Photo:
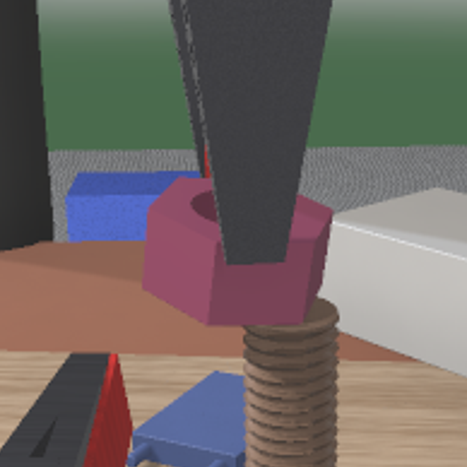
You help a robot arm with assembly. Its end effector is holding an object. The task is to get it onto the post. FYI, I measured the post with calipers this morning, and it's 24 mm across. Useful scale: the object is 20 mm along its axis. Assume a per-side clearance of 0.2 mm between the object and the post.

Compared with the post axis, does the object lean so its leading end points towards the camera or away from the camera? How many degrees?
away, 6 deg
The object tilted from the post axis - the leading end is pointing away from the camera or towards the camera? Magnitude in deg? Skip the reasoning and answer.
away, 6 deg
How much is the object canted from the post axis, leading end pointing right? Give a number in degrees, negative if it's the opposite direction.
-7
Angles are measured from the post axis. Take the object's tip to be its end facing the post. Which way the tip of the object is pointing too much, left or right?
It points too much to the left.
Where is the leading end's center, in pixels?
(234, 288)
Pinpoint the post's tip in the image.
(290, 308)
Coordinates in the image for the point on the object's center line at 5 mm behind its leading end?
(236, 269)
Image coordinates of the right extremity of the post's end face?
(335, 307)
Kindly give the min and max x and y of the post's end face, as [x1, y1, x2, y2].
[246, 293, 335, 324]
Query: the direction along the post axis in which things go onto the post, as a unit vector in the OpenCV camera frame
[0.00, 0.93, 0.38]
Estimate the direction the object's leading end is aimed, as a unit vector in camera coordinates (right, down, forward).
[-0.14, 0.87, 0.47]
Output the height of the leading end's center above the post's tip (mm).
6.0 mm
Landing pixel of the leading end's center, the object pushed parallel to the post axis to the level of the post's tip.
(234, 311)
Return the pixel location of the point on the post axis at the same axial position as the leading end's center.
(290, 285)
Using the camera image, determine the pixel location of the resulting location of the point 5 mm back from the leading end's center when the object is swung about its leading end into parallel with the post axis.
(233, 268)
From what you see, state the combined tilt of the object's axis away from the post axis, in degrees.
10 deg
